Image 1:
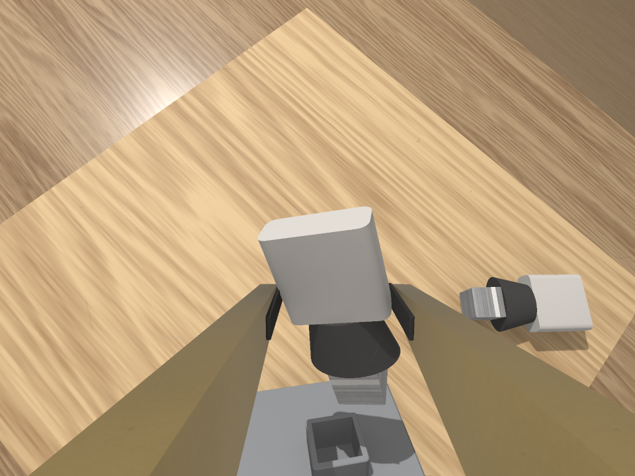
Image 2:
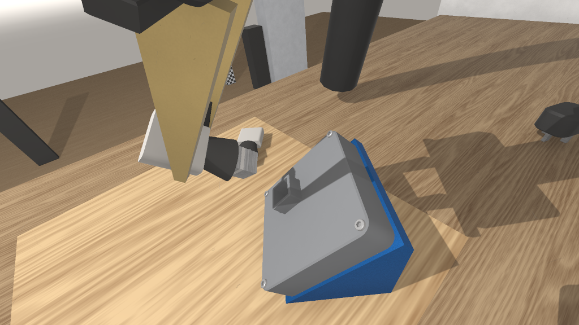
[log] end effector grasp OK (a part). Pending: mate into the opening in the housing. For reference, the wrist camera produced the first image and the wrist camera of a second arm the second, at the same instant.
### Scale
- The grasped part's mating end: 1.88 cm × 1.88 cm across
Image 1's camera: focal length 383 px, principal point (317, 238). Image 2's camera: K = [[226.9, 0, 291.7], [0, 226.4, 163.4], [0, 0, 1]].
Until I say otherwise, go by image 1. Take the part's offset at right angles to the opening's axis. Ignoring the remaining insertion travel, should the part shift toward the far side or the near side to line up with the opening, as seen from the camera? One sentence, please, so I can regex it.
It should shift toward the near side.
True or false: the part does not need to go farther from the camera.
True
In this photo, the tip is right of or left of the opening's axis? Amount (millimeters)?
right, 12 mm
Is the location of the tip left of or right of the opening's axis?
right
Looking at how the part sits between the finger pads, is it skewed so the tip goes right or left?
right
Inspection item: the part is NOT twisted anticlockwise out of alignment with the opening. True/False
True
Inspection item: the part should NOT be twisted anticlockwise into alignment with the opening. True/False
False
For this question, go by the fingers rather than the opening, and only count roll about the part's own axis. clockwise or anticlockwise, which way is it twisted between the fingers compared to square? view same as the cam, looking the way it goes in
clockwise
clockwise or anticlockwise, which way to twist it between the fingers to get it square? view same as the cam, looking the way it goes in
anticlockwise
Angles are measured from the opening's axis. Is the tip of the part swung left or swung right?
It's swung right.
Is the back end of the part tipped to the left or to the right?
left
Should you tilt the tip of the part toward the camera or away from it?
toward
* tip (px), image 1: (364, 385)
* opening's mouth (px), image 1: (336, 438)
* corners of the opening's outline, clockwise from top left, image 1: (311, 423), (352, 416), (362, 455), (318, 463)
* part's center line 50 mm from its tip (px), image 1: (335, 292)
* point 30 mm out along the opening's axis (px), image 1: (335, 391)
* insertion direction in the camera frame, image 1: [0.03, 0.89, 0.45]
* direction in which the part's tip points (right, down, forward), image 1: [0.26, 0.84, 0.48]
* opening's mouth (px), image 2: (280, 191)
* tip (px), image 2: (251, 166)
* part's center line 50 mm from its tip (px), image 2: (192, 147)
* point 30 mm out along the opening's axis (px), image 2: (251, 177)
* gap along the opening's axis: 32 mm
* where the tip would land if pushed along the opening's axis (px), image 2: (280, 181)
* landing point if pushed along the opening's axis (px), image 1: (362, 435)
